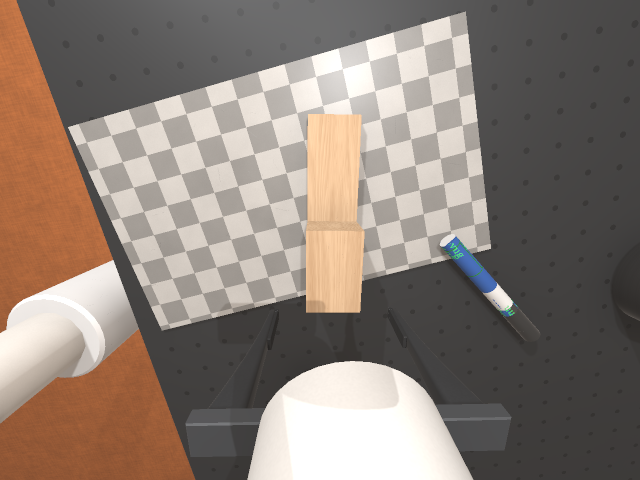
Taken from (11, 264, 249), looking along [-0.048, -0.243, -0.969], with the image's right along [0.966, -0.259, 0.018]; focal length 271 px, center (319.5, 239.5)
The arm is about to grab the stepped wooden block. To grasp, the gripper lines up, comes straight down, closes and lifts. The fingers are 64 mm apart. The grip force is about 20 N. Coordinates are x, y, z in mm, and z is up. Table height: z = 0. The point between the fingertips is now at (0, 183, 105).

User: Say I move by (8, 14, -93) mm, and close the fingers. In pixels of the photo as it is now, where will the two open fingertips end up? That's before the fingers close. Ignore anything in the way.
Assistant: (295, 245) and (366, 244)

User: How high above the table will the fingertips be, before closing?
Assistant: 12 mm

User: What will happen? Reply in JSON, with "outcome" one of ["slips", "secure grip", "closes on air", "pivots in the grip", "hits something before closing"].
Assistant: {"outcome": "secure grip"}

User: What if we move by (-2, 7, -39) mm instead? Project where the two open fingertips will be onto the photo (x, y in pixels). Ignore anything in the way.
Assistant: (279, 277) and (368, 276)

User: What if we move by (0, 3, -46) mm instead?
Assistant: (285, 278) and (370, 277)

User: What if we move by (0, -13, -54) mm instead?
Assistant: (292, 292) and (373, 291)

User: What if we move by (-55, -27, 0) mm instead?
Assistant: (206, 372) and (309, 370)
